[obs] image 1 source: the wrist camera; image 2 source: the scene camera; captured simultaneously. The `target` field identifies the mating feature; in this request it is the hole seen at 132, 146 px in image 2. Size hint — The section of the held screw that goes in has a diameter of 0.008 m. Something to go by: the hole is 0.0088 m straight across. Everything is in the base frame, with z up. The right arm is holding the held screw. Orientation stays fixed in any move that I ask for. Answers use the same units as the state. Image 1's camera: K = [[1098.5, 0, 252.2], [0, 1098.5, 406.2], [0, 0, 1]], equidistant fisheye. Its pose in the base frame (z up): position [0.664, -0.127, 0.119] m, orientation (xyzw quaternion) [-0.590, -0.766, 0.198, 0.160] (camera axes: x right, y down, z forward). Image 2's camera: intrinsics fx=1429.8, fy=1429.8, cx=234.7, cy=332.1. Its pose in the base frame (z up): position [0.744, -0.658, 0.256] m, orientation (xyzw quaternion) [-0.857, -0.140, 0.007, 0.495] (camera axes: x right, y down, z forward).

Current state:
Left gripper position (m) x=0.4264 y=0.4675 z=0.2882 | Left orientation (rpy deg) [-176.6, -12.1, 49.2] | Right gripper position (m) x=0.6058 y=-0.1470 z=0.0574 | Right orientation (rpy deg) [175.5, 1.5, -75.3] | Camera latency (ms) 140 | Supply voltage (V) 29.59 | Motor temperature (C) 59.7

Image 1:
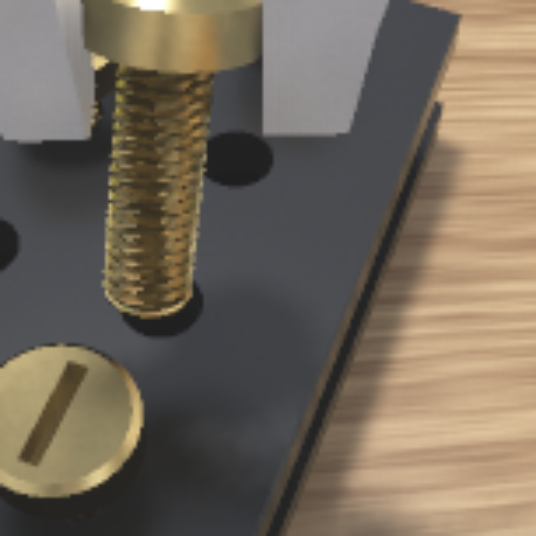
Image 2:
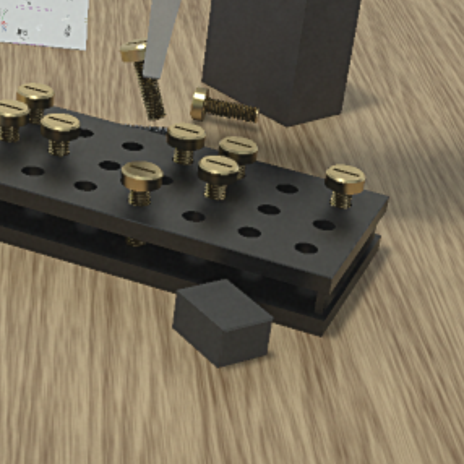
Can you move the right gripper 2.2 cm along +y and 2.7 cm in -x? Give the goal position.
x=0.5788 y=-0.1250 z=0.0574

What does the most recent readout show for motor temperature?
59.7 C
